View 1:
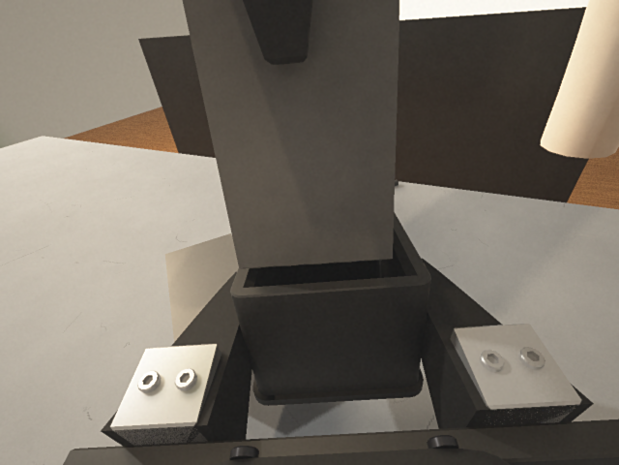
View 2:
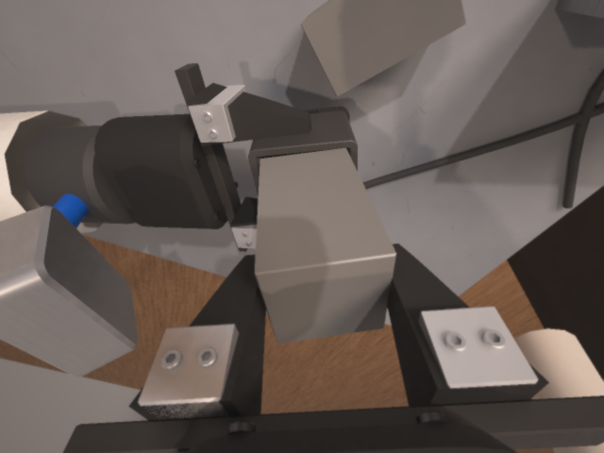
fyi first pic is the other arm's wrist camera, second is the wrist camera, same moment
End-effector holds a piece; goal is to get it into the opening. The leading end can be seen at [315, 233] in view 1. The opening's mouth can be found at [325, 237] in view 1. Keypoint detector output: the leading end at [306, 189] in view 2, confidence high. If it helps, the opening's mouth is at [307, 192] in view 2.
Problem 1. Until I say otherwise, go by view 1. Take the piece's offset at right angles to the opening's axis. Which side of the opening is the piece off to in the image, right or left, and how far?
Left, 3 mm
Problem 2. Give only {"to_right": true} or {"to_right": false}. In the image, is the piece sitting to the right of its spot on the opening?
{"to_right": false}
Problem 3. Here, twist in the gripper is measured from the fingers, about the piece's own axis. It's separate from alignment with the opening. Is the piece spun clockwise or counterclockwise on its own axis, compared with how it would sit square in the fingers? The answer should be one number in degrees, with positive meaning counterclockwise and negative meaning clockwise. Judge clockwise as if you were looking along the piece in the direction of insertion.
0.0
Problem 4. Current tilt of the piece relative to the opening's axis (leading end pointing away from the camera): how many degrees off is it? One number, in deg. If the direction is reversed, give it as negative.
-4.8
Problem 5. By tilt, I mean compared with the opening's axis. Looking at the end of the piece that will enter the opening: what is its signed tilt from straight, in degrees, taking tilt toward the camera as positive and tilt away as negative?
4.8°
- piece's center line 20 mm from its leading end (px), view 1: [310, 170]
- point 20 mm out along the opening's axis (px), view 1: [321, 177]
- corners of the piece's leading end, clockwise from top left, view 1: [265, 215], [367, 208], [390, 259], [241, 268]
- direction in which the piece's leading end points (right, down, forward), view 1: [0.08, 0.91, 0.40]
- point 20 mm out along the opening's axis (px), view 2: [308, 216]
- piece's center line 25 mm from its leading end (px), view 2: [312, 220]
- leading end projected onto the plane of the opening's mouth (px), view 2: [306, 187]
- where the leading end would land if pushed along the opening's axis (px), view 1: [316, 238]
